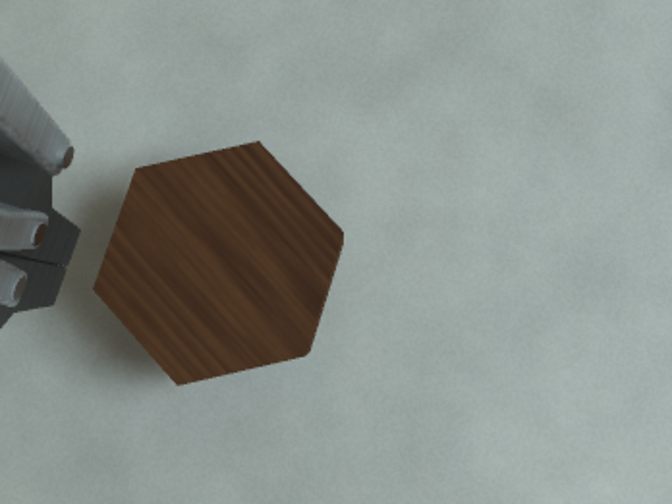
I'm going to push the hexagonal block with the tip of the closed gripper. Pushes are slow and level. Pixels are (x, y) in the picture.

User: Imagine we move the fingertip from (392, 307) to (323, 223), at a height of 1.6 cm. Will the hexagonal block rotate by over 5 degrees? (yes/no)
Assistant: yes
